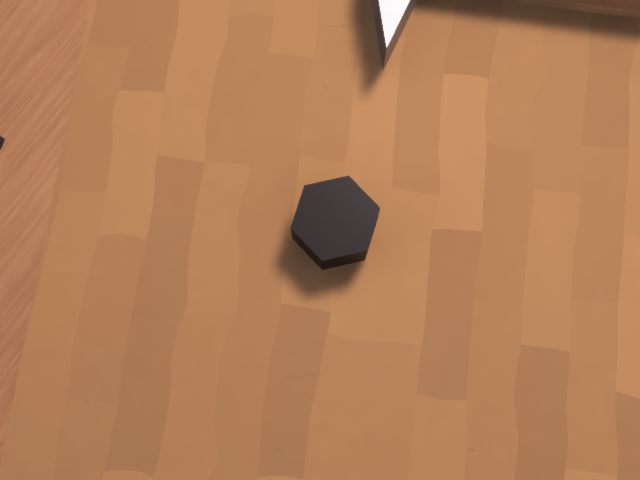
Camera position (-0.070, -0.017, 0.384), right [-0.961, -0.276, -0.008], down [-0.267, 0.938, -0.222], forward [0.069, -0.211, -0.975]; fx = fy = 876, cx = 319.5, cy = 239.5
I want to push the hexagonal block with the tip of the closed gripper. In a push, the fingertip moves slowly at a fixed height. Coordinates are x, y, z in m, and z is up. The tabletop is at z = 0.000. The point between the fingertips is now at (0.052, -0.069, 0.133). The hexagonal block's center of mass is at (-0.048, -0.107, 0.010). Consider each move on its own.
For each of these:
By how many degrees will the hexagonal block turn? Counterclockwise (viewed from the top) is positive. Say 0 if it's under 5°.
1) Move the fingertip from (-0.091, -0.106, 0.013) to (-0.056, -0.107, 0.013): 0
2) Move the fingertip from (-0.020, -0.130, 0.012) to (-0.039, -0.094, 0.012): 53
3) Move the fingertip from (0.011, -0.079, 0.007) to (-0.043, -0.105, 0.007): 0
